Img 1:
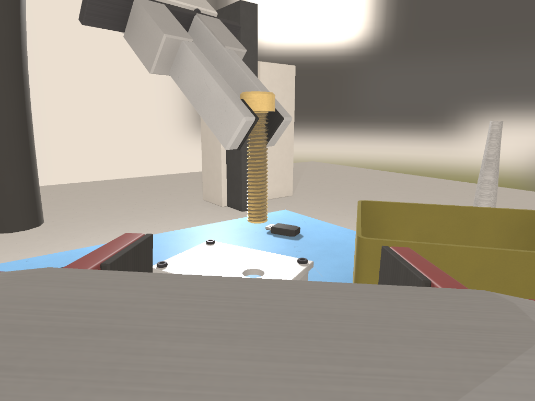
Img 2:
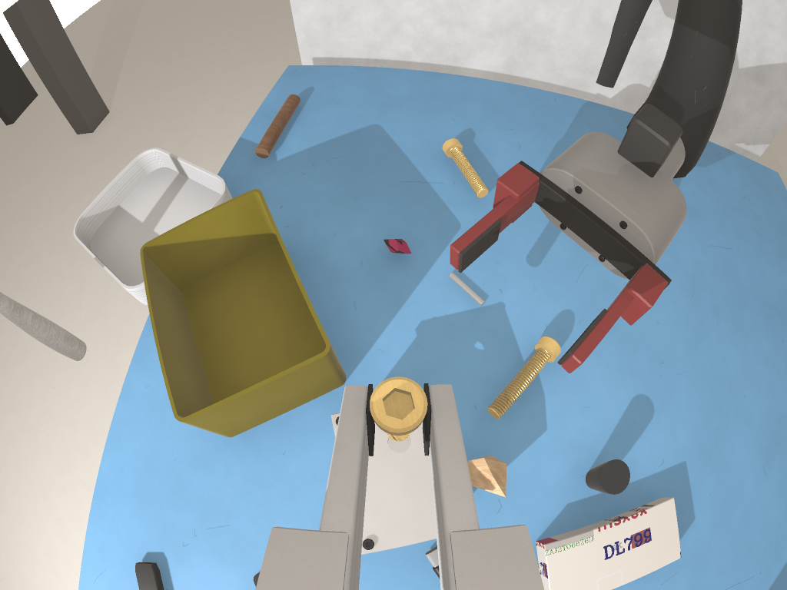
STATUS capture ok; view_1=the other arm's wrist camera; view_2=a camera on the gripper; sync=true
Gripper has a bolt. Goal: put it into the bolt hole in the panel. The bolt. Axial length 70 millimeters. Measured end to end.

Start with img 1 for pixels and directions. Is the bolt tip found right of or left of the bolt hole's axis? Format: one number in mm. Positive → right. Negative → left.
+2.3
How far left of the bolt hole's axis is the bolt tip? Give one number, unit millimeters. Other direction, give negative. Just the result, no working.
-2.3
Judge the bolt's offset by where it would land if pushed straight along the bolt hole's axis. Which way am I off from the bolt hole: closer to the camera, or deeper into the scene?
Closer to the camera.
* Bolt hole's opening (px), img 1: [253, 273]
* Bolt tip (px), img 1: [257, 220]
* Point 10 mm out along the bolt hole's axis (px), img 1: [253, 257]
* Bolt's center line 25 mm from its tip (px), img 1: [257, 177]
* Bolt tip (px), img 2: [398, 429]
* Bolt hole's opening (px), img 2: [399, 441]
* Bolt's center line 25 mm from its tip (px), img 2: [398, 423]
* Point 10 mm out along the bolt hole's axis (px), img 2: [399, 440]
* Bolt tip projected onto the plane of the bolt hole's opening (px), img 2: [398, 436]
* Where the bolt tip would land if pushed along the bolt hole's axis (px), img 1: [257, 274]
